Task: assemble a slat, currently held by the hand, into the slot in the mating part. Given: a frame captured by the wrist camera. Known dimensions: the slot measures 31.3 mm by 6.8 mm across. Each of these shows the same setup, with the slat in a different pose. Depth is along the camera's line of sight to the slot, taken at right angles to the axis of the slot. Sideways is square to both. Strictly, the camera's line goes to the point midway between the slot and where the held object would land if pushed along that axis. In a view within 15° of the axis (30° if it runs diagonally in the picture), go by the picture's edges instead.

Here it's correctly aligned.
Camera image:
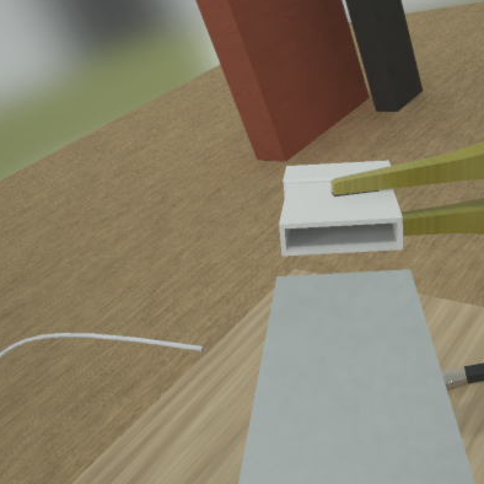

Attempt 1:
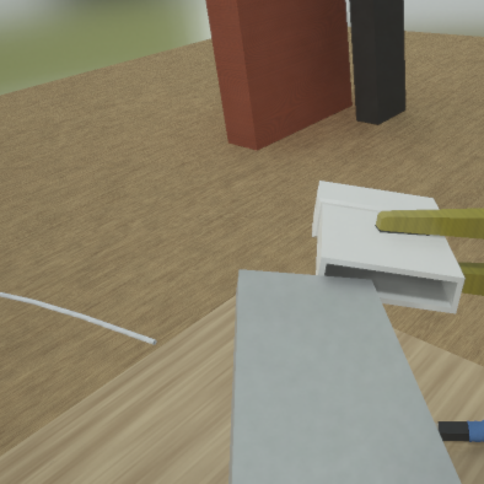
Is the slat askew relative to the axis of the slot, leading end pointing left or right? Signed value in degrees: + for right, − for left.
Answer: -7

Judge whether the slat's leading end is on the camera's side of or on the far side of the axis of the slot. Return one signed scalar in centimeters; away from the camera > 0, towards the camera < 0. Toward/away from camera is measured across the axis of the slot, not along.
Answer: -0.2

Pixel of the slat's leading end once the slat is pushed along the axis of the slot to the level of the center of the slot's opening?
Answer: (304, 282)

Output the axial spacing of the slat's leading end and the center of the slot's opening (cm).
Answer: 0.2

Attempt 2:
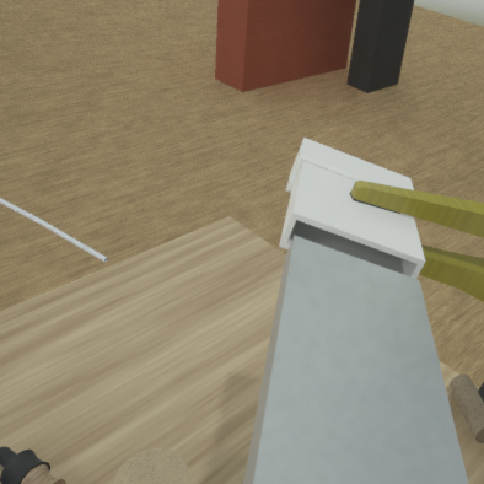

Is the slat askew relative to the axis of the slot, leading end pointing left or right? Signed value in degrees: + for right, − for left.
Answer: 0

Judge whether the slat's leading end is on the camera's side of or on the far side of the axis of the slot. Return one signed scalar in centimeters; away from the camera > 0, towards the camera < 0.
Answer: 0.0

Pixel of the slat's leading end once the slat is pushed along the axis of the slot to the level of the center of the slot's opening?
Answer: (352, 254)

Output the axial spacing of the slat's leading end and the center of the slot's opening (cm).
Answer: 0.7

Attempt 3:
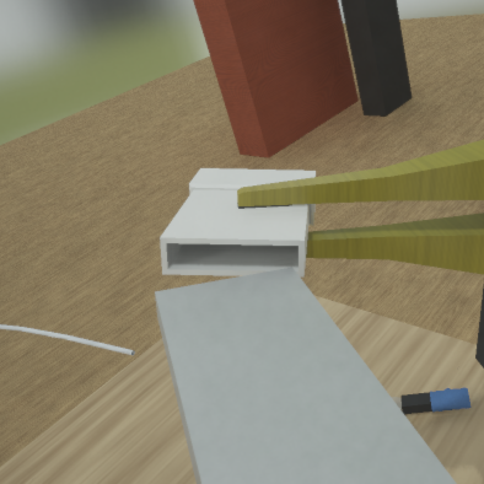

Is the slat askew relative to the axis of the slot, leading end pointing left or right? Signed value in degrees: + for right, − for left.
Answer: -21

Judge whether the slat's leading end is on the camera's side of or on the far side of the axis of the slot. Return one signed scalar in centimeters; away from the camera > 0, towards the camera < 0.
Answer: 0.3

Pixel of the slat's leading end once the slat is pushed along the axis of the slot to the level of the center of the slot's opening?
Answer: (234, 270)

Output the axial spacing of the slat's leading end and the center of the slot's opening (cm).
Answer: 1.0

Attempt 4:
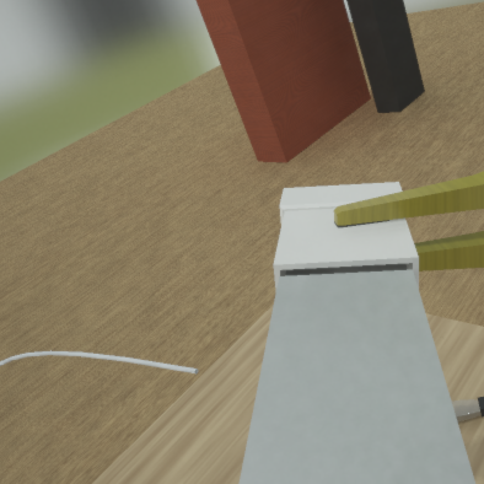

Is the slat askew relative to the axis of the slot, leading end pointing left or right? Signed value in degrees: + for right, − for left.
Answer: 0

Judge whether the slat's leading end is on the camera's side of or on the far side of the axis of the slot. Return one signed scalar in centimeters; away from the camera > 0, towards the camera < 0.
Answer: 0.0

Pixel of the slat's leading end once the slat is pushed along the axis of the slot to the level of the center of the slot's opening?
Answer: (346, 278)

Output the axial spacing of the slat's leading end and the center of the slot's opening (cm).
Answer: 0.3

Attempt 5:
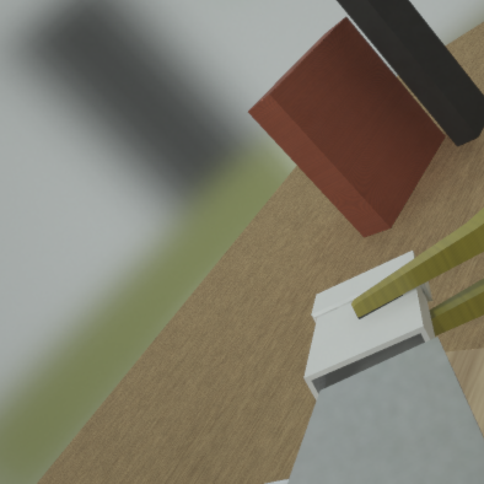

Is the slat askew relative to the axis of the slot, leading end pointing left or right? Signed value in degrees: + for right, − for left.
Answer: 1

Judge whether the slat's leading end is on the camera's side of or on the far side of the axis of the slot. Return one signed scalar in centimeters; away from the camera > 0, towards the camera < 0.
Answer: -0.4

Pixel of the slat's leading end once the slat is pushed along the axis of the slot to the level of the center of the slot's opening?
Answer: (383, 352)

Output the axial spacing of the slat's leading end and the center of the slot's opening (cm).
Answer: 1.1

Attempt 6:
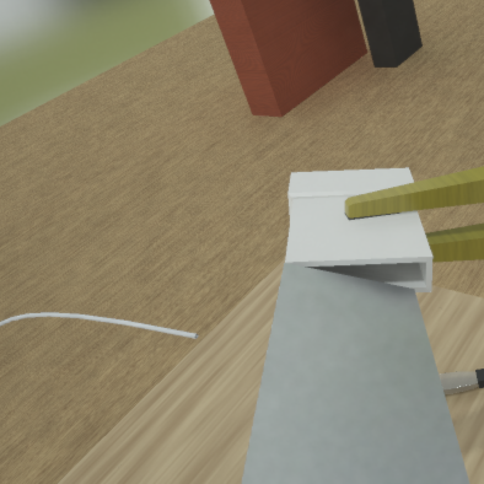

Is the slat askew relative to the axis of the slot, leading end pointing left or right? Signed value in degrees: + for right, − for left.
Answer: 0

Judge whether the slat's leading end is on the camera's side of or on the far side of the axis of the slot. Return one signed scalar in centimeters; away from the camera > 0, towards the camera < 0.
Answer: 0.1

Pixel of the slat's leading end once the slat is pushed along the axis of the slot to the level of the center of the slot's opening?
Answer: (346, 283)

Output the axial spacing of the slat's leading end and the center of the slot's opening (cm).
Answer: 0.2

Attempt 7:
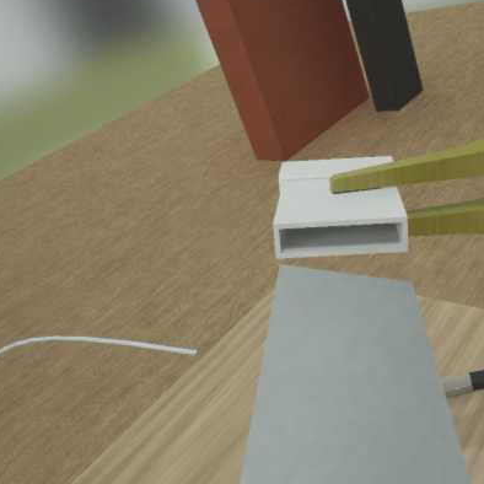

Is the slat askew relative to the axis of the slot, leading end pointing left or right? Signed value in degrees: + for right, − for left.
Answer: 0

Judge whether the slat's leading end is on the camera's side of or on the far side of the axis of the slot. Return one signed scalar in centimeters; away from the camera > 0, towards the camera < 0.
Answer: 0.5

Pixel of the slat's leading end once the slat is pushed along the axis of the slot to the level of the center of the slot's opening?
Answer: (342, 255)

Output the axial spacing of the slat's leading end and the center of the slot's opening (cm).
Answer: 1.6
